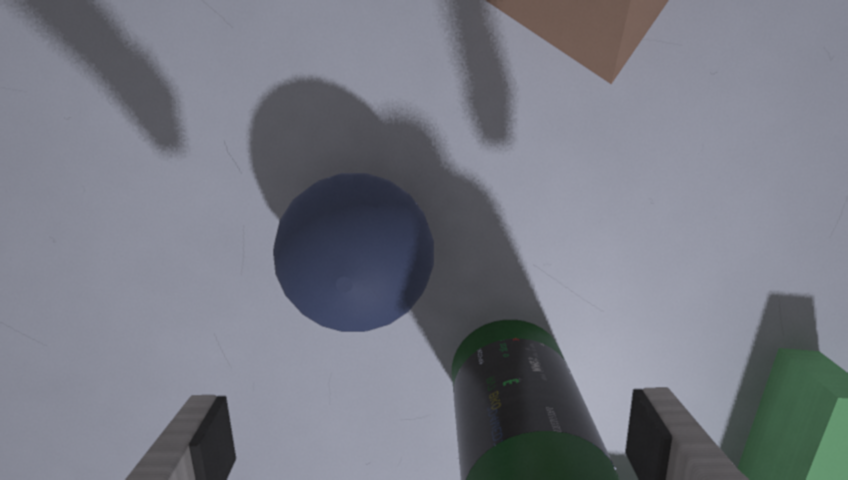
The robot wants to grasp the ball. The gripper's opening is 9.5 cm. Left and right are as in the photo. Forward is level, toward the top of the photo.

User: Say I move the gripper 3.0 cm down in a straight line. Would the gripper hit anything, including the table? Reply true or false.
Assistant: false
